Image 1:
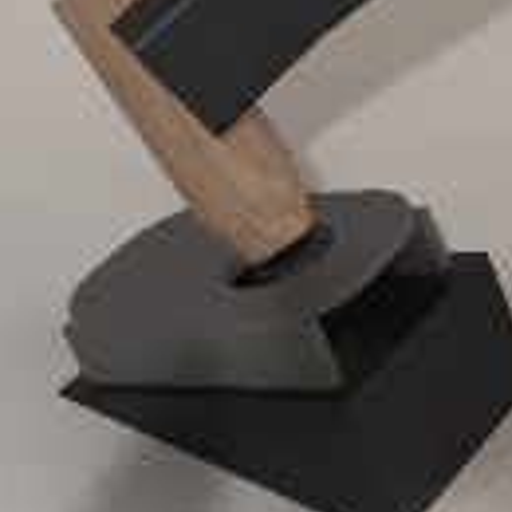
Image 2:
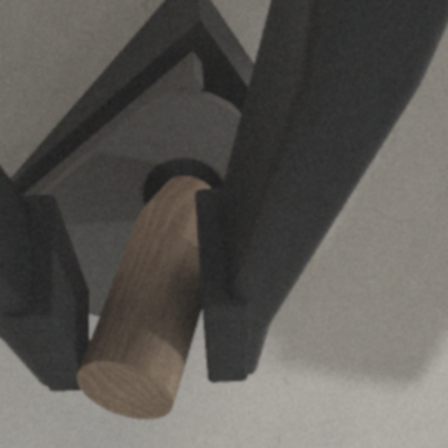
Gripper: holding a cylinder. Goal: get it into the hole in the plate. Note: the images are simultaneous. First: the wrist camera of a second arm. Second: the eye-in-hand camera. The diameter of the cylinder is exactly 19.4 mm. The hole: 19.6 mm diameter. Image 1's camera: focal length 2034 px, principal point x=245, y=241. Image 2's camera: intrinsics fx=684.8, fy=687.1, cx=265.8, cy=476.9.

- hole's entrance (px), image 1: x=277, y=254
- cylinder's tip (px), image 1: x=282, y=242
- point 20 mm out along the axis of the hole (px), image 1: x=232, y=153
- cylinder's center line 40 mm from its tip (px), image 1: x=147, y=45
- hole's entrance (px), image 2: x=184, y=200
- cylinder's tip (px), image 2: x=190, y=200
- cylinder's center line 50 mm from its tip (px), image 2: x=131, y=373
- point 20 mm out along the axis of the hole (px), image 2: x=187, y=253
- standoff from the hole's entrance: 2 mm
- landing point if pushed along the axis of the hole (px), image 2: x=190, y=194
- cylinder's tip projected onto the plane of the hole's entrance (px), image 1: x=287, y=253

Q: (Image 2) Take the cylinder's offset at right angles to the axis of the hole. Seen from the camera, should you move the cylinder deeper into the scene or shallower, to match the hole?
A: Deeper

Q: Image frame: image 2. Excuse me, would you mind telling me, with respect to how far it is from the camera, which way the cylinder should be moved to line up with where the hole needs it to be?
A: Farther from the camera

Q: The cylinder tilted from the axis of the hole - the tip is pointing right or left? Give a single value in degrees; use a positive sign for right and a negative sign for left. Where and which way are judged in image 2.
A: 16

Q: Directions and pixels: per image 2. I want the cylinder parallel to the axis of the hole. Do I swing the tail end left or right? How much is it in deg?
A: right, 16°

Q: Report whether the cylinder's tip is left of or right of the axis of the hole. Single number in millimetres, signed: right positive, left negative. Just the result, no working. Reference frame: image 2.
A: 1

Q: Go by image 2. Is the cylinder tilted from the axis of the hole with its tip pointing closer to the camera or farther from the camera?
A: closer

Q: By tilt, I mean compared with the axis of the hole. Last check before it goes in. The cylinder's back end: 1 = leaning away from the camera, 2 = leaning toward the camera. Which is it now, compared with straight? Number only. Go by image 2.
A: 1
